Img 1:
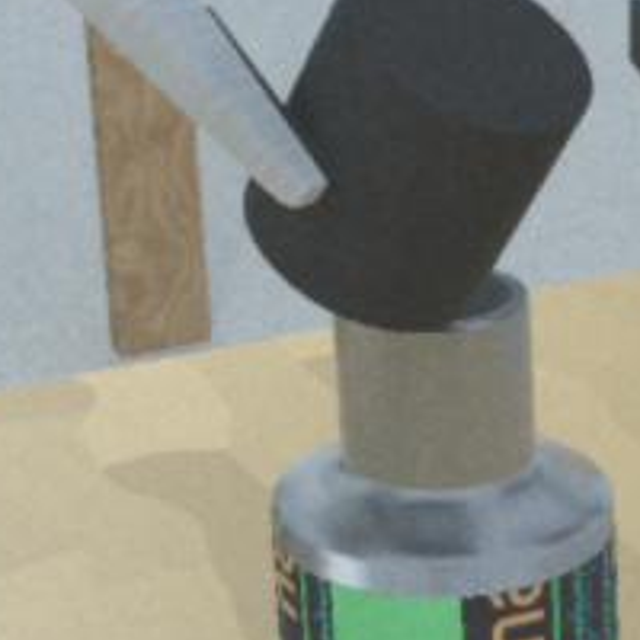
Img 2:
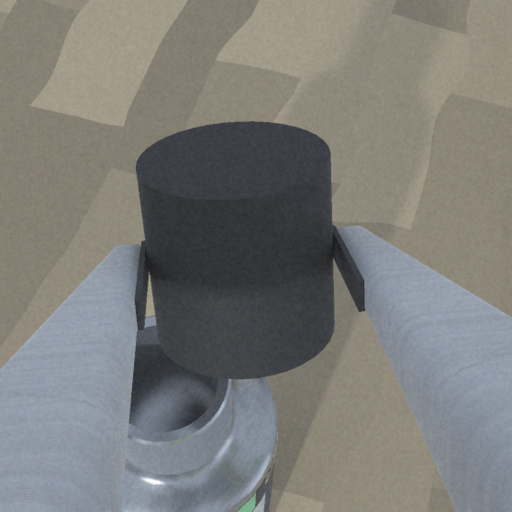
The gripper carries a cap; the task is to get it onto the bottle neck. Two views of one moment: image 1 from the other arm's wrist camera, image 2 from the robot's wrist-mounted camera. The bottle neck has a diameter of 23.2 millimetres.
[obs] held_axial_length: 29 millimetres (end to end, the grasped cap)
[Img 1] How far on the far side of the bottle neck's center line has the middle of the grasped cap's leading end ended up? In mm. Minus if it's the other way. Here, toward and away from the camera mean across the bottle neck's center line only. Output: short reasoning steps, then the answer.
Img 1: lower end at (360, 238), bottle neck at (430, 294)
Img 2: lower end at (246, 326), bottle neck at (162, 376)
Let g be the gap along the axis, d the offset away from img 1's camera, and s the offset to the right in img 1
s ≈ -7.4 mm
In img 1 it looks 6.3 mm out along the axis: 0.94 g + 0.34 d + 0.01 s = 6.3
In img 2 it looks 14.6 mm across the axis (right is positive): -0.84 d - 0.55 s = 14.6
Solving: g = 11.3 mm, d = -12.5 mm
=> -12.5

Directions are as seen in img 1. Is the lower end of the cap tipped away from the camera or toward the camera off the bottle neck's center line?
away

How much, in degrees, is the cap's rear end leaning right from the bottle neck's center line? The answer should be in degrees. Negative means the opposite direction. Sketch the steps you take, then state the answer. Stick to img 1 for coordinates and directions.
Lower end at (360, 238)
20 mm back along its center line: (432, 105)
If it were straight, that would be at (350, 62)
The difference has a component of 78.8 px right
At about 9.43 px/mm, that's 78.8 / 9.43 = 8.4 mm
Its rear end leans asin(8.4 / 20) = 25° that way, so its lower end points left
=> 25
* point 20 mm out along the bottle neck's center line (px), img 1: (421, 128)
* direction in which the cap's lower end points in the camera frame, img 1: [-0.32, 0.75, 0.58]
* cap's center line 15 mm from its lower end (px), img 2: (239, 244)
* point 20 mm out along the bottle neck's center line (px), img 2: (152, 330)
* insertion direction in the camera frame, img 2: [0.01, 0.48, 0.88]
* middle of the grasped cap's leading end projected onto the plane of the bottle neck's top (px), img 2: (245, 352)
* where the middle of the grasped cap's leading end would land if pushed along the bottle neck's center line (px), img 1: (366, 335)

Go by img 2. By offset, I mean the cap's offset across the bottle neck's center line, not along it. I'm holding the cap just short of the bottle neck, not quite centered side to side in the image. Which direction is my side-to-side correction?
Leftward.

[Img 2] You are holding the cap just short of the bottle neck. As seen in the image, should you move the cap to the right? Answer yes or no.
No
